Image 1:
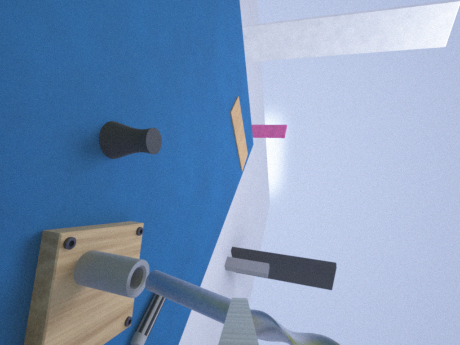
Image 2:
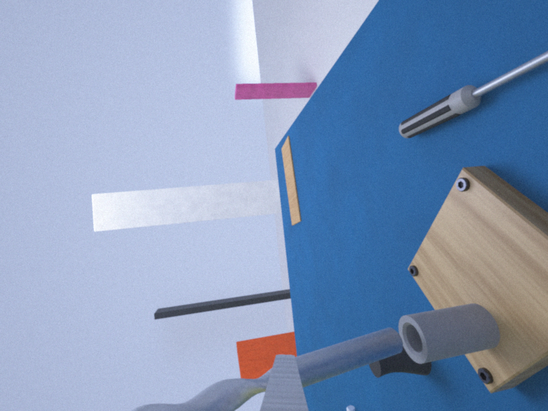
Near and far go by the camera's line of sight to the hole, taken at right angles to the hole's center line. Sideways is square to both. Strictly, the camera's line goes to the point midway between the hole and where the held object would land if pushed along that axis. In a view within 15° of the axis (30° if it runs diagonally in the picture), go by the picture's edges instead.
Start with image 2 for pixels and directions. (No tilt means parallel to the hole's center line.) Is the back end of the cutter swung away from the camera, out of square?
No
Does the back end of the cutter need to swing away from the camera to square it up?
Yes
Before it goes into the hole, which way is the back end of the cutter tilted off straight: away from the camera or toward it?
The back end is tilted 8° toward the camera.
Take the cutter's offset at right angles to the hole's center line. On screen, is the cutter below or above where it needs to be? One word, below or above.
above
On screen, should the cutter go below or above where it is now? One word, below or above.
below
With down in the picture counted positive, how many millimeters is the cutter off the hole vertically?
-1 mm
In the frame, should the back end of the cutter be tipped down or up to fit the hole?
up
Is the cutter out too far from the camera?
Yes
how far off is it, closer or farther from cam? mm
farther, 1 mm
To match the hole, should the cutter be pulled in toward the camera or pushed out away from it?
Pulled in
